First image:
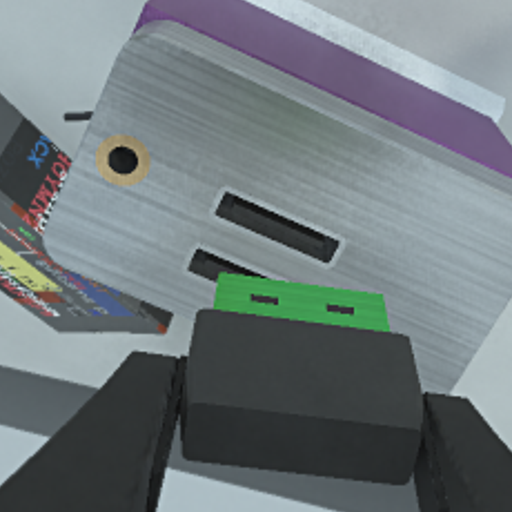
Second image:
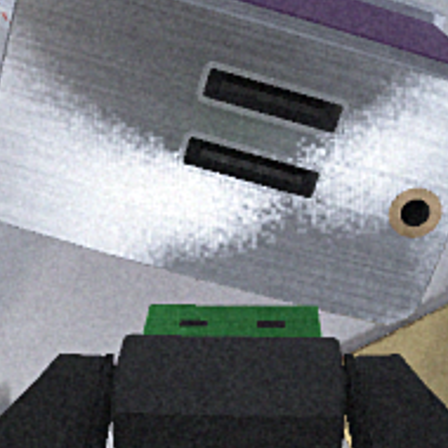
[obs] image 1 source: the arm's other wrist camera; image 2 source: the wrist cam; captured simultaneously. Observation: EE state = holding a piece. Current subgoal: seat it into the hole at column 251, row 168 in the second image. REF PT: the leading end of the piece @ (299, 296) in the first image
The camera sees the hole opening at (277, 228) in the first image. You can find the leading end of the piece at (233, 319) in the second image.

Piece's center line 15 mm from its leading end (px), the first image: (300, 362)
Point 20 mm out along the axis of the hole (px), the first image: (274, 280)
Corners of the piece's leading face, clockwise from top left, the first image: (218, 271), (383, 293), (377, 321), (214, 299)
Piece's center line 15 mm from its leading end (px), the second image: (230, 376)
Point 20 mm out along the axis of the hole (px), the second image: (252, 213)
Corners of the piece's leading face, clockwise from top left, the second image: (149, 302), (318, 304), (316, 333), (150, 331)
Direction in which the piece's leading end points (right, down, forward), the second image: [0.02, -0.24, 0.97]
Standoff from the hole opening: 38 mm
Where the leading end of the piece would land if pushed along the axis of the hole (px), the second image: (235, 210)
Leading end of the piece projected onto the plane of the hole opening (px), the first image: (299, 190)
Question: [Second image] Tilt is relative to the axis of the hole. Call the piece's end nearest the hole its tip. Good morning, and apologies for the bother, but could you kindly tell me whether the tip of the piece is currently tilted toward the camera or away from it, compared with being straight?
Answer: Away
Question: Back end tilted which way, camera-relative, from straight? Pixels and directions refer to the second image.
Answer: Toward the camera.
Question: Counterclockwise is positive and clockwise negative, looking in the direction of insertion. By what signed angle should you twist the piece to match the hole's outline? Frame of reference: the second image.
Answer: -17°
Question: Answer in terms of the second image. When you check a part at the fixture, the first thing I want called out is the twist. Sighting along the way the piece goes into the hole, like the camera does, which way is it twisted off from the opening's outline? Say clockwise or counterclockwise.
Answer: counterclockwise
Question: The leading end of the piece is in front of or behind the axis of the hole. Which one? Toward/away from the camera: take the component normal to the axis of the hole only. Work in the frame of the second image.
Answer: Behind
